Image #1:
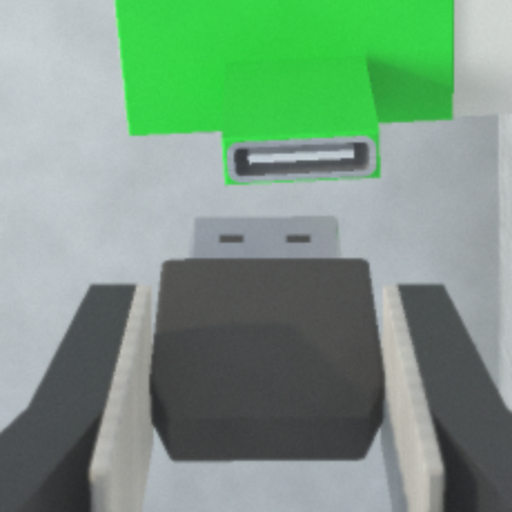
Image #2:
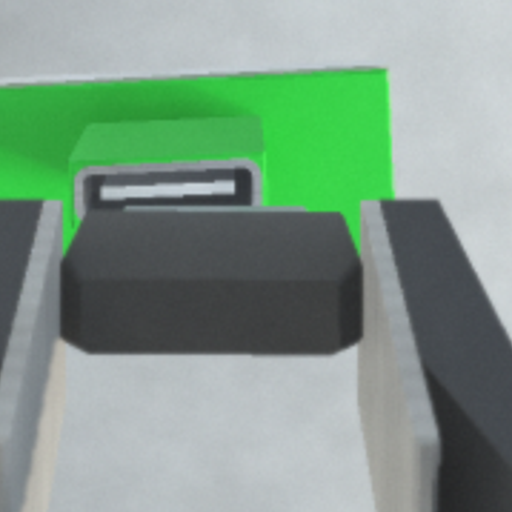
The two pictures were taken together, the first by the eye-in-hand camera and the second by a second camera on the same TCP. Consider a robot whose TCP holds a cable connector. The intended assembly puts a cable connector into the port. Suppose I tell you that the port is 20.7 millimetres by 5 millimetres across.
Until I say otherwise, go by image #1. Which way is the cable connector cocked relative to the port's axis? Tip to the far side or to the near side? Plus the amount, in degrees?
near side, 2°
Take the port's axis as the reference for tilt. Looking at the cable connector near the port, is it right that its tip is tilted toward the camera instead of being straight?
Yes
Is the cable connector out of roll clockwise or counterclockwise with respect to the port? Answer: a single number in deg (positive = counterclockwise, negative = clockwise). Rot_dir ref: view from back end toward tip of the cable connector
-3
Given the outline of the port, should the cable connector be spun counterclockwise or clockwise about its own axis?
counterclockwise
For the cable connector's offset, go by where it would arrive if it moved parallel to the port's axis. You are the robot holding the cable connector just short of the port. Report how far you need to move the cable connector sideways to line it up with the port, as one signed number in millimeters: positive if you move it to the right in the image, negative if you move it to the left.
+6 mm
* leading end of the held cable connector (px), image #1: (264, 229)
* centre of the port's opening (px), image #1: (301, 159)
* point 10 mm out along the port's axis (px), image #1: (304, 193)
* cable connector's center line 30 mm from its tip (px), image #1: (267, 381)
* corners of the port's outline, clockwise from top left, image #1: (233, 148), (368, 141), (369, 169), (235, 176)
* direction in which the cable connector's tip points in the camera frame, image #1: [-0.01, -0.42, 0.91]
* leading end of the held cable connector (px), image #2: (215, 226)
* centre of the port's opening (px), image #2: (168, 191)
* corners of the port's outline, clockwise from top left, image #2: (82, 175), (252, 167), (254, 207), (84, 216)
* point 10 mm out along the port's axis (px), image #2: (164, 210)
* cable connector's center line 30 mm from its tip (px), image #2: (211, 291)
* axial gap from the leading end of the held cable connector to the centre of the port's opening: 1.9 cm
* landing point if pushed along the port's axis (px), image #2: (216, 189)
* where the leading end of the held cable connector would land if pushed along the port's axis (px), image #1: (263, 160)
